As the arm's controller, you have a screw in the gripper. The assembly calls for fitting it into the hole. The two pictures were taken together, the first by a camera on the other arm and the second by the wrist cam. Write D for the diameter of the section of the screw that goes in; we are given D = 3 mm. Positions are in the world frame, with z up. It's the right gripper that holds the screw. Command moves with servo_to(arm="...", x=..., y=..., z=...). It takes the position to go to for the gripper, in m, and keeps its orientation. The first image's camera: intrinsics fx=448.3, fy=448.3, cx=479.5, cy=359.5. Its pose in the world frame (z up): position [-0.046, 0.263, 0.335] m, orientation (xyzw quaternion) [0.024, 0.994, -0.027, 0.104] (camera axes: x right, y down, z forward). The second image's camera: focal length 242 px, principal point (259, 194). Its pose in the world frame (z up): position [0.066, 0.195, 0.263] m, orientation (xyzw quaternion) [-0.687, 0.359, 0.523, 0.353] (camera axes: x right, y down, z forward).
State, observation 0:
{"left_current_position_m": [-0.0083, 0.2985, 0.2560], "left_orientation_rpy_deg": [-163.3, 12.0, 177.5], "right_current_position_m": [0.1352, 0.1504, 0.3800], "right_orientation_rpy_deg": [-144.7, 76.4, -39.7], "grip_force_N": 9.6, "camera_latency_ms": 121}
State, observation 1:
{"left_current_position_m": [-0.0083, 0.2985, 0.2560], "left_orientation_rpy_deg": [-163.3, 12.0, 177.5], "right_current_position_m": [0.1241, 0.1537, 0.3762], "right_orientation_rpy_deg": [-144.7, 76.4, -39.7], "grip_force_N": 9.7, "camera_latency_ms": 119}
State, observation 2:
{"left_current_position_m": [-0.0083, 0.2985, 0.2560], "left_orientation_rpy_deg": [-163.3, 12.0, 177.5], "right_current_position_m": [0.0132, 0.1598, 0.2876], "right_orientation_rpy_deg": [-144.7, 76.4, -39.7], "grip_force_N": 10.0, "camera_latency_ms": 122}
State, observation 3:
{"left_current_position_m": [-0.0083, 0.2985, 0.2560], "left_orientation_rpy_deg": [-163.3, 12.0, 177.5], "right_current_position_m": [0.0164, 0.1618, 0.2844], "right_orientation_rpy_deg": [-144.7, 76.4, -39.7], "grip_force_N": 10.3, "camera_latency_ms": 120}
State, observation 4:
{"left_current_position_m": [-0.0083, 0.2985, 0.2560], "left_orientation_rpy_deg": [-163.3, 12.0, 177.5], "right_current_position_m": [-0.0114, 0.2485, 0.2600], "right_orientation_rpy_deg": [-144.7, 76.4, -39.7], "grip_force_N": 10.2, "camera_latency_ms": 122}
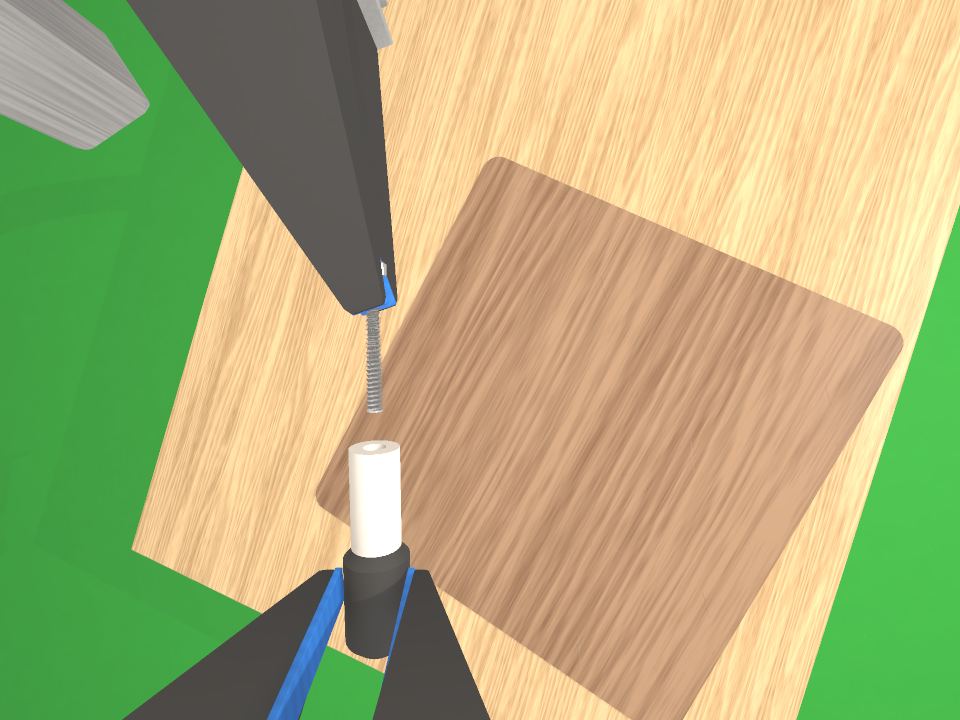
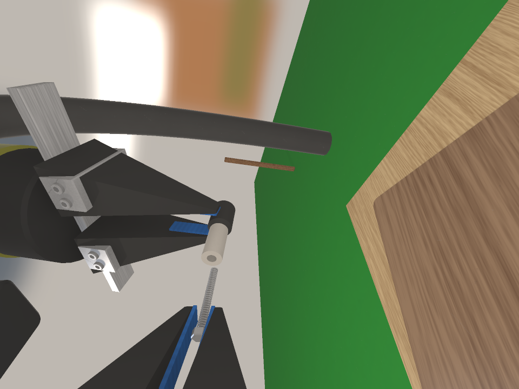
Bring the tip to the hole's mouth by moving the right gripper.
servo_to(arm="right", x=-0.0117, y=0.2549, z=0.2614)
